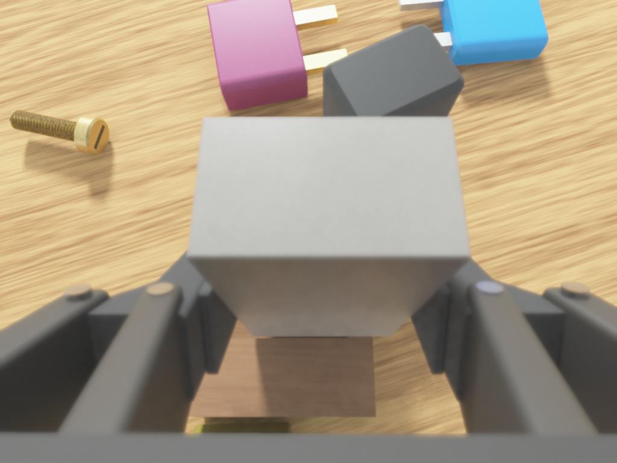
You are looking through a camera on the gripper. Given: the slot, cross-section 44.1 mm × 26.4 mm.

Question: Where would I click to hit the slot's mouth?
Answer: [280, 297]
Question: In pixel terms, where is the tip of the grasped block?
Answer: [321, 296]
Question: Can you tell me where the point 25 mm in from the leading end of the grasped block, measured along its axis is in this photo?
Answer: [322, 275]
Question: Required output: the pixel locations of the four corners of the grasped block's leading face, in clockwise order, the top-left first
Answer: [256, 258], [385, 259], [390, 336], [253, 336]
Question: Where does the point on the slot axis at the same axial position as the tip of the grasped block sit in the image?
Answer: [279, 296]
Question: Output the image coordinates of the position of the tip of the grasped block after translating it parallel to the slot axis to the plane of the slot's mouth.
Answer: [321, 297]
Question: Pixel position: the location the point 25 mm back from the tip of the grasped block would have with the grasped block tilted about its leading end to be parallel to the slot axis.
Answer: [321, 279]
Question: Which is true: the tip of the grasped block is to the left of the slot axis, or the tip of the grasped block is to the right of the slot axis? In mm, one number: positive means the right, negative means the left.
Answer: 13.6
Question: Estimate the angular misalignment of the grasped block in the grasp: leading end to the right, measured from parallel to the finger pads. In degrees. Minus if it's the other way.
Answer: -1
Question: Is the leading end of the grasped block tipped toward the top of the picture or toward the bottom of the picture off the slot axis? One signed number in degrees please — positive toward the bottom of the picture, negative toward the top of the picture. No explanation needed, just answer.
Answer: 3
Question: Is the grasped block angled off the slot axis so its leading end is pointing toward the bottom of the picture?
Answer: Yes
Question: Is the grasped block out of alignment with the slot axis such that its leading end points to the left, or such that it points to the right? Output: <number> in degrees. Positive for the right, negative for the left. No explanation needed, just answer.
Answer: -1
